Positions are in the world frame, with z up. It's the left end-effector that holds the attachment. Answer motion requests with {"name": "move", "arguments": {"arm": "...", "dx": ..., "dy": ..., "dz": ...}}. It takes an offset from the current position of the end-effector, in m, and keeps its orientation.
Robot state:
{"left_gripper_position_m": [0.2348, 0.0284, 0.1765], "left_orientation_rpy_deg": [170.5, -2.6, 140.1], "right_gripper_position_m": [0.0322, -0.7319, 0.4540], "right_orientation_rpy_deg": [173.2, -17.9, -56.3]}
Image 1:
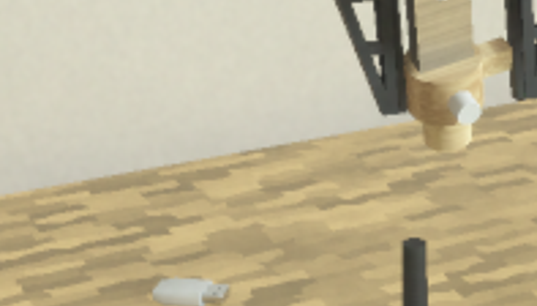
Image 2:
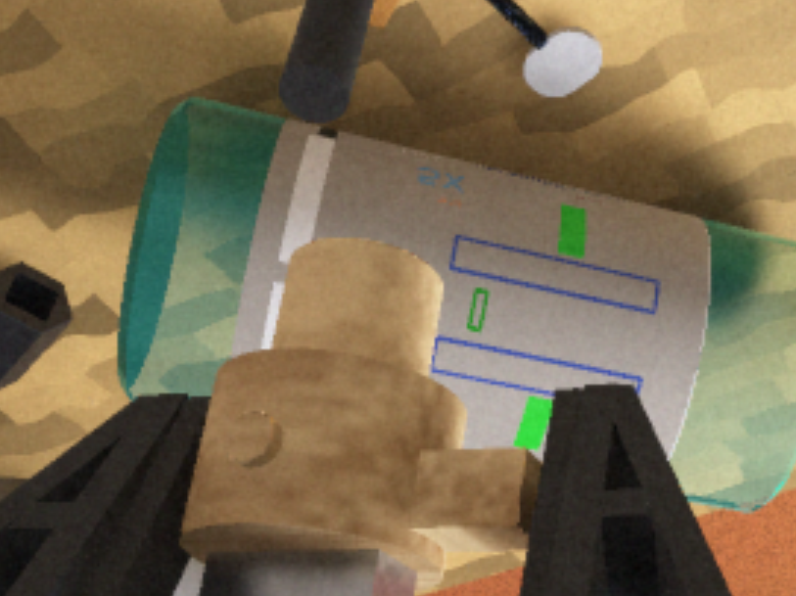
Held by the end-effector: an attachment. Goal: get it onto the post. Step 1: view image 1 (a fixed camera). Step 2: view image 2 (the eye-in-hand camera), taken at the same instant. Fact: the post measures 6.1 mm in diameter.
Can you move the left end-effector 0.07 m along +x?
{"name": "move", "arguments": {"arm": "left", "dx": 0.0700, "dy": 0.0000, "dz": 0.0000}}
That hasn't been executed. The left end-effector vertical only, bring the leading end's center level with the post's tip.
{"name": "move", "arguments": {"arm": "left", "dx": 0.0000, "dy": 0.0000, "dz": -0.0256}}
